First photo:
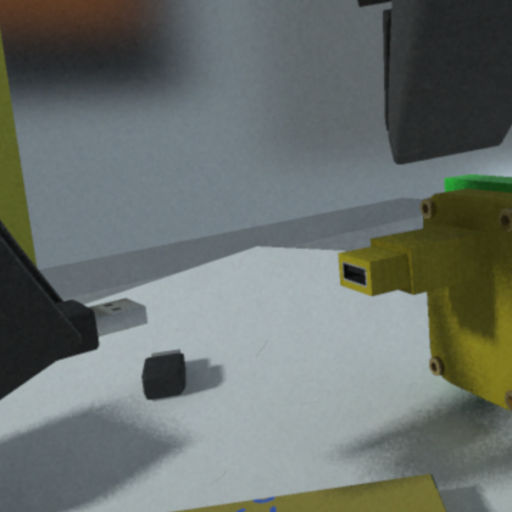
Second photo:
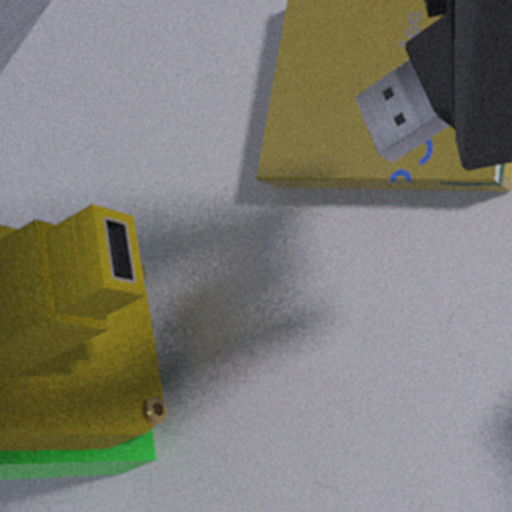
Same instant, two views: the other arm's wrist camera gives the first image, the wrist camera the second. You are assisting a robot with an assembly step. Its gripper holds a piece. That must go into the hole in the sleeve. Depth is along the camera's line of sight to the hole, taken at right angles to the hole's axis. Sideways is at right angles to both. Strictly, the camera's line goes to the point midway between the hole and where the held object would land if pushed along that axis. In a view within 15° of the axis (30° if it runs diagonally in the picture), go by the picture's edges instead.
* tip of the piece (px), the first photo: [137, 310]
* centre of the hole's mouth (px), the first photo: [354, 274]
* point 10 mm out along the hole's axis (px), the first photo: [324, 281]
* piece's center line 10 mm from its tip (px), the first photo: [95, 320]
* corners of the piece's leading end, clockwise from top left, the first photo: [126, 297], [146, 305], [148, 323], [129, 314]
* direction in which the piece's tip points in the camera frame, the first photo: [0.73, -0.16, 0.66]
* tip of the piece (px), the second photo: [373, 130]
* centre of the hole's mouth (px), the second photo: [119, 250]
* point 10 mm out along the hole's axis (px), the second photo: [157, 229]
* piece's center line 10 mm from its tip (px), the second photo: [422, 96]
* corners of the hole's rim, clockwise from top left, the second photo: [105, 219], [125, 224], [133, 281], [113, 276]
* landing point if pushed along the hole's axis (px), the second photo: [113, 267]
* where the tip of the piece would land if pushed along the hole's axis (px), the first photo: [346, 265]

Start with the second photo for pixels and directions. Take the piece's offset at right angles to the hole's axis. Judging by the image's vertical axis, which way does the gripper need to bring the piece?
Up

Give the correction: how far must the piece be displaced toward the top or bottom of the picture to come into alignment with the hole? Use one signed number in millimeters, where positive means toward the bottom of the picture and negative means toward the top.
-2.4 mm

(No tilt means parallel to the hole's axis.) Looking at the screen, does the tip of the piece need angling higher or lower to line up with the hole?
Higher

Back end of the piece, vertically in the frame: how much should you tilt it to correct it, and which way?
5.9°, down

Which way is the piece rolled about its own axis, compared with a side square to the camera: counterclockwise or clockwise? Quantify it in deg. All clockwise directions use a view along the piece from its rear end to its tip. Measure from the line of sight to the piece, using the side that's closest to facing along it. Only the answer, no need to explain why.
33.8° clockwise

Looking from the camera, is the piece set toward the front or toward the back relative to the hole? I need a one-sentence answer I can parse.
It is set toward the front.

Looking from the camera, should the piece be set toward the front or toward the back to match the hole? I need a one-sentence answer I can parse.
It should be set toward the back.

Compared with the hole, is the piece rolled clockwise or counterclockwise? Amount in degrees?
0.3° counterclockwise
